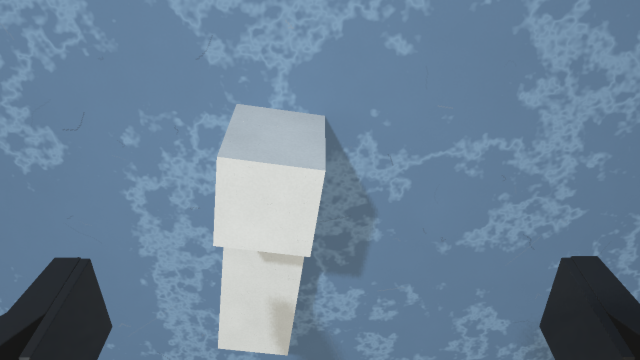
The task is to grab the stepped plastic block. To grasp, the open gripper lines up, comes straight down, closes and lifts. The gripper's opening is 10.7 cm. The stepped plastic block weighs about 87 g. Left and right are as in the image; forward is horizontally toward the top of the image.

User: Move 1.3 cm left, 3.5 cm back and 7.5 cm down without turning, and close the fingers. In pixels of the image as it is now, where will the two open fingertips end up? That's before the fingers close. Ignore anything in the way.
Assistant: (161, 223) and (425, 223)

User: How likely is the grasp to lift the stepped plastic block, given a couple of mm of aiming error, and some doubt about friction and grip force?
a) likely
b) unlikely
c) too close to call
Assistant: a

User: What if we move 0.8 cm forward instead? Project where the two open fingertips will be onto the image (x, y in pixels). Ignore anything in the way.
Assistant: (95, 269) and (556, 268)

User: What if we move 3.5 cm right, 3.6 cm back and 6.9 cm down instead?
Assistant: (276, 233) and (547, 232)

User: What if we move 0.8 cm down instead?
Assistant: (114, 271) and (536, 270)

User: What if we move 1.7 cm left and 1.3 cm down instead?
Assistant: (58, 258) and (466, 257)

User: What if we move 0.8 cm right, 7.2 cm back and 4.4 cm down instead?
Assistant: (208, 345) and (481, 345)

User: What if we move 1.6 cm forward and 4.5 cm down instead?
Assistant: (147, 145) and (503, 144)

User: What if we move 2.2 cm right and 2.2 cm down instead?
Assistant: (210, 236) and (596, 235)
